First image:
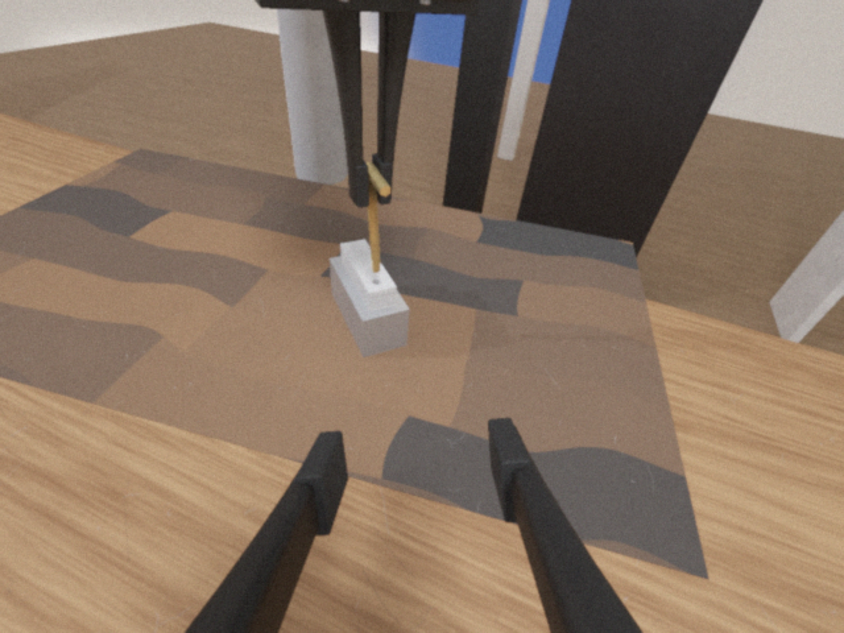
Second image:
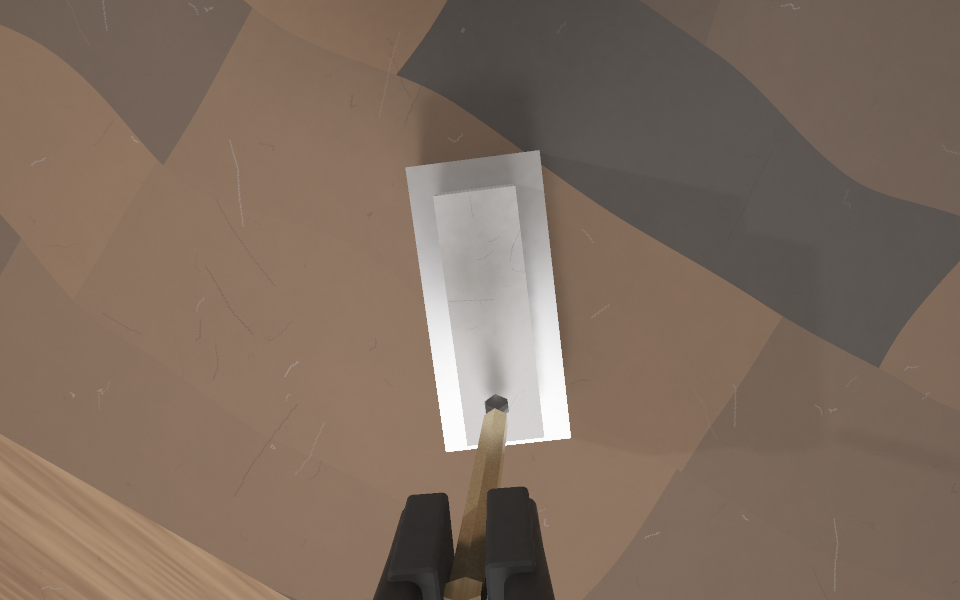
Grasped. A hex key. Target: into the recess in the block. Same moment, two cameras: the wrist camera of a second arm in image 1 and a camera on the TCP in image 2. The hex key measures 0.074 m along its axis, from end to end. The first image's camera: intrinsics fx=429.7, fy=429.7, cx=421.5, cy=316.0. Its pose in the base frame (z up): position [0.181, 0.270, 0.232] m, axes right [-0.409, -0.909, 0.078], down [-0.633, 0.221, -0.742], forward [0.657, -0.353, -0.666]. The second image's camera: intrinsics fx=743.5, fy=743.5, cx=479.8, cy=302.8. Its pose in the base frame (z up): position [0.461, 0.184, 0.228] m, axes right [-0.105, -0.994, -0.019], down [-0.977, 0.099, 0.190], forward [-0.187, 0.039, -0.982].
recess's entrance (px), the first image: (376, 281)
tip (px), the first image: (376, 270)
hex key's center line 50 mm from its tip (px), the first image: (372, 203)
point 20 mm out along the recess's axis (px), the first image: (376, 257)
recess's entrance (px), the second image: (496, 406)
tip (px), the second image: (496, 420)
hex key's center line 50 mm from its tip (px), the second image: (477, 531)
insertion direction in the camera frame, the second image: [0.02, -0.19, 0.98]
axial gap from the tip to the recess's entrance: 9 mm
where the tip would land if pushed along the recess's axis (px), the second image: (496, 406)
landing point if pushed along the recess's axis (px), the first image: (376, 282)
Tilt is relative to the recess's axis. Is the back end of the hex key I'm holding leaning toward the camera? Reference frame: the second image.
No.
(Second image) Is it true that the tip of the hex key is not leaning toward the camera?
No
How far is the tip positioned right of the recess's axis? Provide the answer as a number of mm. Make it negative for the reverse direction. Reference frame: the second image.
0
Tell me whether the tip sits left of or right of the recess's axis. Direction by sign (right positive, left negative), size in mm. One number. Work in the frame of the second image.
0
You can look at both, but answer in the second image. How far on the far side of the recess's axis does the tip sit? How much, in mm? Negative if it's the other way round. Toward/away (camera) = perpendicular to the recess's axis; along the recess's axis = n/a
0
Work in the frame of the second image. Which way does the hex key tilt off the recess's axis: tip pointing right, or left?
right
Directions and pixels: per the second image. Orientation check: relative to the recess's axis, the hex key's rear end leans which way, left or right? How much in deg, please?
left, 4 degrees
